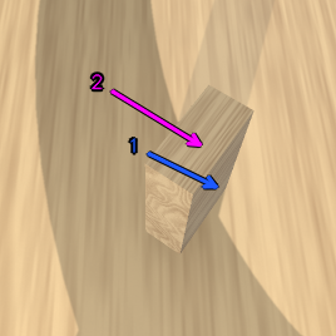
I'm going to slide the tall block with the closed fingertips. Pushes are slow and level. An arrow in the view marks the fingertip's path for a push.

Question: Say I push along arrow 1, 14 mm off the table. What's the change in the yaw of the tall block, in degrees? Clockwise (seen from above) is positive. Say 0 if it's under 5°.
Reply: 54
